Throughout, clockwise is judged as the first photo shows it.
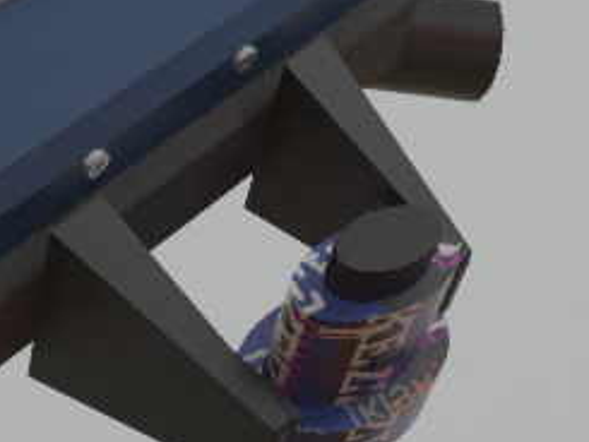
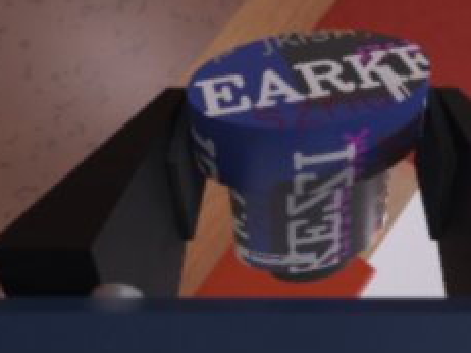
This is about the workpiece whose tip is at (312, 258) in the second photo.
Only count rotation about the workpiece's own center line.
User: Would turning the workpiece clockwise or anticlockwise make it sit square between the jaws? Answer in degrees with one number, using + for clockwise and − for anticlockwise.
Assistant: -17
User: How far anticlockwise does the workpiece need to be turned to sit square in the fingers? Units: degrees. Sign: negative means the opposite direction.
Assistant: +17
